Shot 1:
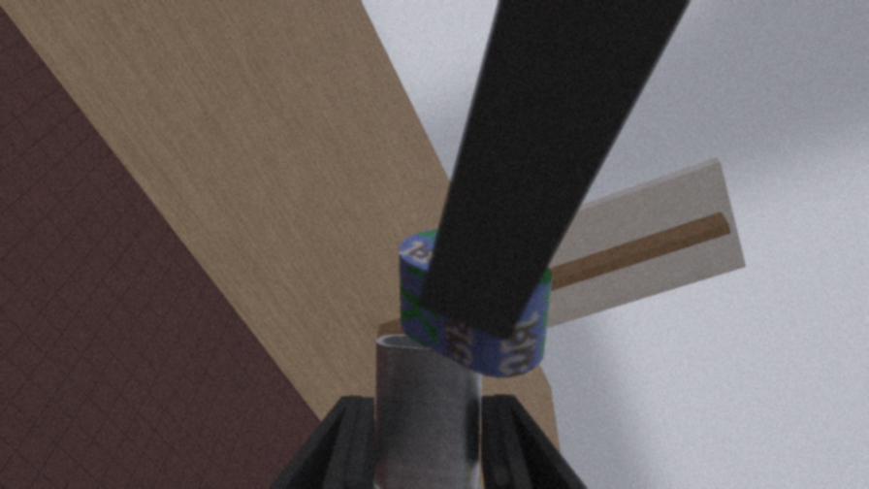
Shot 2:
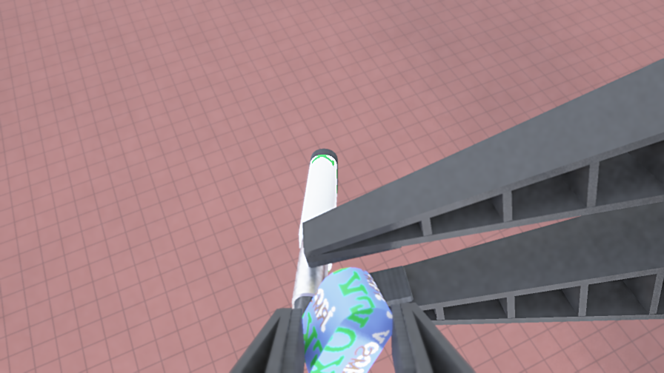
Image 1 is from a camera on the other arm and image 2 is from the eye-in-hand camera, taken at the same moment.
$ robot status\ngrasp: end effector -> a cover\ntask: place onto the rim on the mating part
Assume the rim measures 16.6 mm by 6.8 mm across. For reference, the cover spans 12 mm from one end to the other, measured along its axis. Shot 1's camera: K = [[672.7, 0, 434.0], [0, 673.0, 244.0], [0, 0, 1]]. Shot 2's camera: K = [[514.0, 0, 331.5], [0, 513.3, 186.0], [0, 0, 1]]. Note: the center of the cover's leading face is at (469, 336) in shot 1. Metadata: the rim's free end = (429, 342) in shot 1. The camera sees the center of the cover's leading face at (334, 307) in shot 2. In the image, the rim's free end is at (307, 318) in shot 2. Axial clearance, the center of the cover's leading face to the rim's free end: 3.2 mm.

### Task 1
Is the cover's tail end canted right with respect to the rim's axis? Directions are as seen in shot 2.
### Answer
yes

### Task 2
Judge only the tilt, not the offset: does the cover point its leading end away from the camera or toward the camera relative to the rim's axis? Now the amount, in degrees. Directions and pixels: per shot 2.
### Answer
away, 5°

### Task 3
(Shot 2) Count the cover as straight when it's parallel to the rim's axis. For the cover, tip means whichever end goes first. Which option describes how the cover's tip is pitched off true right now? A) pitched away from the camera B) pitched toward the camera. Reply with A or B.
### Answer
A

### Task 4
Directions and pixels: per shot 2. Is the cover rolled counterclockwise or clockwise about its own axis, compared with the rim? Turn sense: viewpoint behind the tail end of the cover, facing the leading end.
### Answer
clockwise

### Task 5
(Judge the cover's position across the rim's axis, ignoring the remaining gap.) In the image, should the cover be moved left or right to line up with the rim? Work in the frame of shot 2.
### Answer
Left

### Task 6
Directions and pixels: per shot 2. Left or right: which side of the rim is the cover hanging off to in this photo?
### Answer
right

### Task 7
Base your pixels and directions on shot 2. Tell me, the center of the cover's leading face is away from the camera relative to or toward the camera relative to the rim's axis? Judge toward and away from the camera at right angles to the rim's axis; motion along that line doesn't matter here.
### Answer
toward

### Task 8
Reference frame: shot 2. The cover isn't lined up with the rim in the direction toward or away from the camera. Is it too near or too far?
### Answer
Too near

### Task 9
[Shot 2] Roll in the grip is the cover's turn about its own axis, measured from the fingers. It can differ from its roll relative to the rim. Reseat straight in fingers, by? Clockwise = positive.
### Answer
-31°

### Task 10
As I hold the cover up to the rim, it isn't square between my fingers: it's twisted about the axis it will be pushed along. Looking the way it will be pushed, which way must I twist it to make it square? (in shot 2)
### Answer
Counterclockwise
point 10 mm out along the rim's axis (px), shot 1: (430, 279)
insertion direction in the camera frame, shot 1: [-0.02, 0.99, 0.13]
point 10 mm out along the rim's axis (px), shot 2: (303, 354)
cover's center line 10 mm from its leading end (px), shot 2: (348, 342)
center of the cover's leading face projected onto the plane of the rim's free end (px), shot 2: (334, 296)
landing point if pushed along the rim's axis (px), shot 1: (469, 358)

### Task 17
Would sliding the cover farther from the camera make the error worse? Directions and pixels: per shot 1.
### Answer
No
